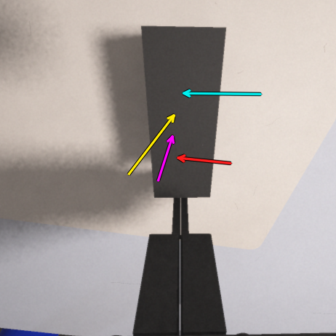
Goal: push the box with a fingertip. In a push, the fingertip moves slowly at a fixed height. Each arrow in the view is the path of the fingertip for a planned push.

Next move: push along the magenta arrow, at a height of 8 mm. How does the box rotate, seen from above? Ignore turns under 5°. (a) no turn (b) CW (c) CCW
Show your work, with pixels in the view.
The push goes from (158, 180) to (172, 136).
In the view, it goes mostly up.
The center of mass is at (182, 113). Projected to the push's height, it's at (182, 105).
The push's line passes through the center of mass.
Pushing up, through the center of mass, slides it with almost no turn.
Answer: a
